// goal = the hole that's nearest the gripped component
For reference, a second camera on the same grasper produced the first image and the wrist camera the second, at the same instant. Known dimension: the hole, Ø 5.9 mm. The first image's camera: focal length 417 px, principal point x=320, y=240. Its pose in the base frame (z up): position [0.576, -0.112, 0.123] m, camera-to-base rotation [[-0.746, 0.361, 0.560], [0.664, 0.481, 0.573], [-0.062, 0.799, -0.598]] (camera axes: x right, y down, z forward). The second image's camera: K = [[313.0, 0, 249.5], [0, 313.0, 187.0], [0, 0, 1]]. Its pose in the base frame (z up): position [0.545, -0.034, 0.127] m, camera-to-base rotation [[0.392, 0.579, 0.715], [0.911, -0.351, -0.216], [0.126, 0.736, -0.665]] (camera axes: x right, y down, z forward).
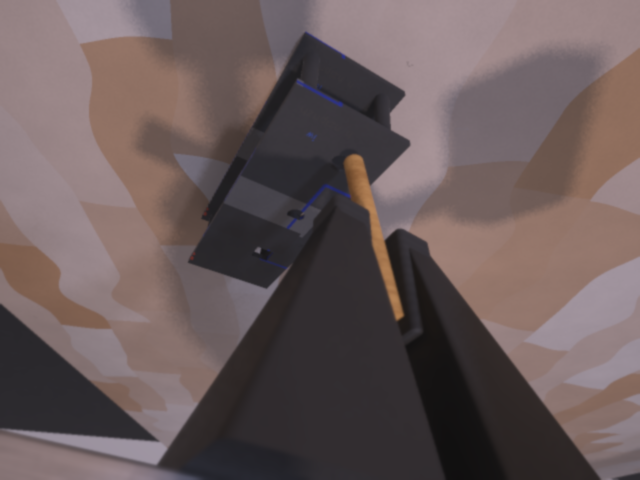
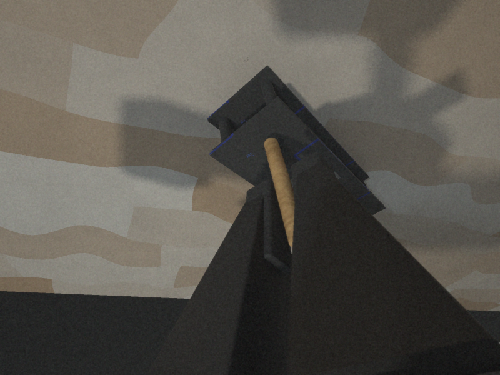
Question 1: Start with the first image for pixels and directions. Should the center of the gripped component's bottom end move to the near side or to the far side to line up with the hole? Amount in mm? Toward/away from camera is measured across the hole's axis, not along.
far side, 5.9 mm

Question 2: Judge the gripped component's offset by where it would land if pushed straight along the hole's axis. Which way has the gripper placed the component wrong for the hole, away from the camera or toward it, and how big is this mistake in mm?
Toward the camera, 5.9 mm.

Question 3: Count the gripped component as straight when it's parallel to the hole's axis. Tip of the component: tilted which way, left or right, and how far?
9° to the left

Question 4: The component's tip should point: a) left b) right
b

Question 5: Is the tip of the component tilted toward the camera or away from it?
away

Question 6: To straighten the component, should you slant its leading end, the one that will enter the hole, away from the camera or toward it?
toward
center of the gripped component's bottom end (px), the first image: x=353, y=162
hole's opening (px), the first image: x=340, y=163
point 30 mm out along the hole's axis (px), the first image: x=336, y=241
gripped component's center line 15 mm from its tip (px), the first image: x=361, y=197
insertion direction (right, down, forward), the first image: [0.06, -0.80, 0.60]
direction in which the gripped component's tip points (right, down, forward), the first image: [-0.09, -0.74, 0.66]
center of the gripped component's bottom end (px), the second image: x=271, y=143
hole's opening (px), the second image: x=278, y=144
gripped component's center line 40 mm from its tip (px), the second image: x=290, y=211
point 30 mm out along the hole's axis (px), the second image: x=294, y=197
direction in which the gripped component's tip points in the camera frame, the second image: [-0.09, -0.61, 0.79]
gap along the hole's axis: 5.9 mm
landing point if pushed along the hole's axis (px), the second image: x=268, y=134
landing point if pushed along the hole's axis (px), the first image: x=353, y=148

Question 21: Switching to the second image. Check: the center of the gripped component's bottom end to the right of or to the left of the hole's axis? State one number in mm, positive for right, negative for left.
-2.9

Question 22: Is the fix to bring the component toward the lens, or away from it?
Away from the lens, 6.4 mm.

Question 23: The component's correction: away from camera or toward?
Away from the camera.
